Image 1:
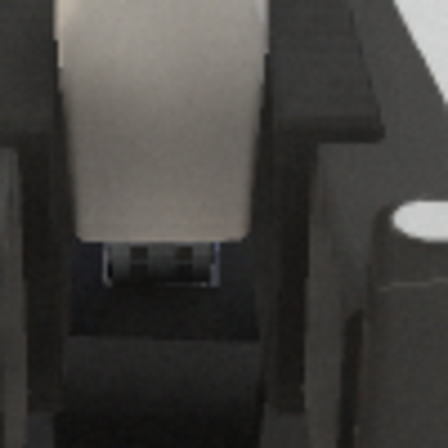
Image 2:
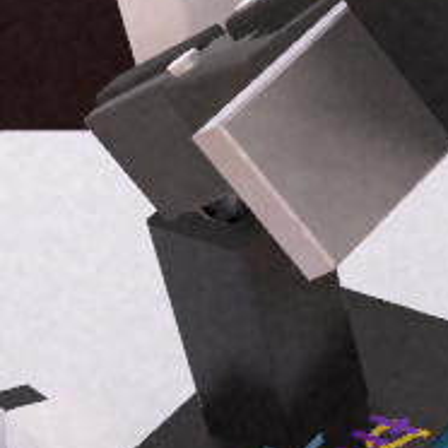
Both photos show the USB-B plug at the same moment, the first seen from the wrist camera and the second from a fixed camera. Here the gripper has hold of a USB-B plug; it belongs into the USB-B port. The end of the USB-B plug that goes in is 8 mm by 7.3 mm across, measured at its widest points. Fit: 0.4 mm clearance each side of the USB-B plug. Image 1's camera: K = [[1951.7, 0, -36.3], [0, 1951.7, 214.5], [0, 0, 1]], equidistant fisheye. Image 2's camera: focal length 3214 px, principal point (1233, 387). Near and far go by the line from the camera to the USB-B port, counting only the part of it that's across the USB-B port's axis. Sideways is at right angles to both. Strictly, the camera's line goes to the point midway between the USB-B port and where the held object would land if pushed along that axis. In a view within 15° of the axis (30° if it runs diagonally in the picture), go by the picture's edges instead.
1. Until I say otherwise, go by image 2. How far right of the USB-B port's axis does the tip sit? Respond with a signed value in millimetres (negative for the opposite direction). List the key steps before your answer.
Tip at (236, 197), USB-B port at (231, 202)
Gap along the axis ≈ 1.4 mm
Pushed straight in, it lands at (238, 204)
Its miss has a component of 5.8 px right
Scale that way ≈ 6.87 px/mm
Offset = 5.8 / 6.87 = 0.8 mm
=> 0.8
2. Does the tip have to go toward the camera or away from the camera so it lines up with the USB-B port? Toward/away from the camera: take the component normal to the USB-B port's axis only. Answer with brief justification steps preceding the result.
Image 2: tip at (236, 197), USB-B port at (231, 202)
Image 1: tip at (160, 244), USB-B port at (161, 238)
Let g be the gap along the axis, d the offset away from image 2's camera, and s the offset to the right in image 2
s ≈ 0.8 mm
In image 2 it looks 0.6 mm out along the axis: 0.82 g + 0.57 d = 0.6
In image 1 it looks -0.1 mm across the axis (right is positive): 0.7 d + 0.71 s = -0.1
Solving: g = 1.4 mm, d = -1.0 mm
=> away
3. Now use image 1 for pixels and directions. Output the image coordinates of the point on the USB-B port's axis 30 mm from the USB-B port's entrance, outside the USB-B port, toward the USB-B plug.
(163, 35)
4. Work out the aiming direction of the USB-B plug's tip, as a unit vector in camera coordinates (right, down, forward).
[0.09, 0.48, 0.88]
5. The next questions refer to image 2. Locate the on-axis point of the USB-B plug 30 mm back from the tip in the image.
(191, 33)
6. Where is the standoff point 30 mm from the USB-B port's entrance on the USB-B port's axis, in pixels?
(186, 38)
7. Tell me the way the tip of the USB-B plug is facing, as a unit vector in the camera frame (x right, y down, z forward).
[0.01, 0.76, 0.65]
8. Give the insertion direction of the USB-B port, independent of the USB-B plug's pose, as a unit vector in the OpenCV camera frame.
[0.01, 0.76, 0.65]
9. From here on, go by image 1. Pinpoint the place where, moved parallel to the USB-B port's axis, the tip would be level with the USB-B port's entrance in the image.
(160, 252)
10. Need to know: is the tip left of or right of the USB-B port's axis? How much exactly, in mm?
left, 0.1 mm
